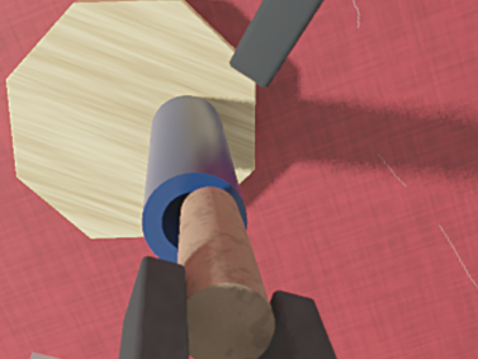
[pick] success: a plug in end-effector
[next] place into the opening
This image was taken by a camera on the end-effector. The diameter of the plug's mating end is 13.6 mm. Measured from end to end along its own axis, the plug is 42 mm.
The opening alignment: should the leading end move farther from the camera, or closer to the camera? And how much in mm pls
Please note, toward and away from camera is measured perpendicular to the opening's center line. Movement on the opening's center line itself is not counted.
farther, 4 mm

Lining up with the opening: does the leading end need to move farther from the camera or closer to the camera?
farther

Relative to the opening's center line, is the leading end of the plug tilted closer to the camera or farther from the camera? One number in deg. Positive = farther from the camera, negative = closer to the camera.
0

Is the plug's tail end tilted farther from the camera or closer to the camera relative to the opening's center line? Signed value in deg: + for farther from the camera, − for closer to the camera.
0

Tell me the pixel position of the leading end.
(209, 213)

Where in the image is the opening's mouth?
(194, 222)

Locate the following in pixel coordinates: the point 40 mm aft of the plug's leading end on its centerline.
(224, 318)

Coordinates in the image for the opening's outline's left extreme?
(161, 226)

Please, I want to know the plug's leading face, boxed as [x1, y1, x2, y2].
[181, 187, 237, 239]

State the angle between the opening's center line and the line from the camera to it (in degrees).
24°

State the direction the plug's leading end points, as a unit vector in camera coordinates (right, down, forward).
[0.00, -0.29, 0.96]

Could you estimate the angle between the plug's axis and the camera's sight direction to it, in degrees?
23°

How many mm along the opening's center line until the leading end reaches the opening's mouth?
6 mm

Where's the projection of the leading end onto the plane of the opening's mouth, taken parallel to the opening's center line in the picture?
(207, 202)
